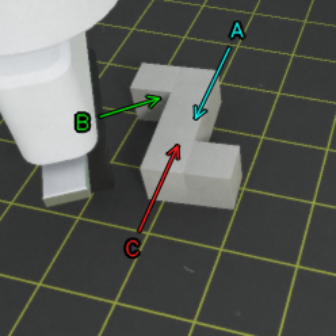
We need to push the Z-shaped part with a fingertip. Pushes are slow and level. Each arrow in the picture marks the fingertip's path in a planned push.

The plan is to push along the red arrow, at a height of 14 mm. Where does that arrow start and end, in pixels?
From [139, 231] to [177, 146]

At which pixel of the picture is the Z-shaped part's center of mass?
[185, 131]

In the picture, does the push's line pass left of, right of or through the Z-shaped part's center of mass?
Through it

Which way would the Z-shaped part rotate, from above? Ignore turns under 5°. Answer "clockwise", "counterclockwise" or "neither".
neither
